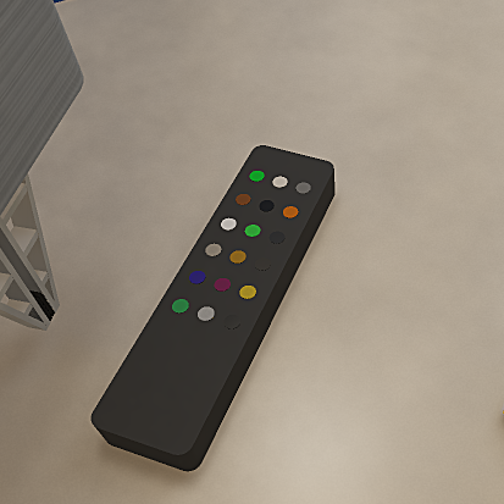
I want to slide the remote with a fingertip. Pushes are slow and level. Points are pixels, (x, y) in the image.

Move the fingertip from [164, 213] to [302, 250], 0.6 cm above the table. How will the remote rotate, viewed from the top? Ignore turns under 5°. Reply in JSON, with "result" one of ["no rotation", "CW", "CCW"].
{"result": "CW"}
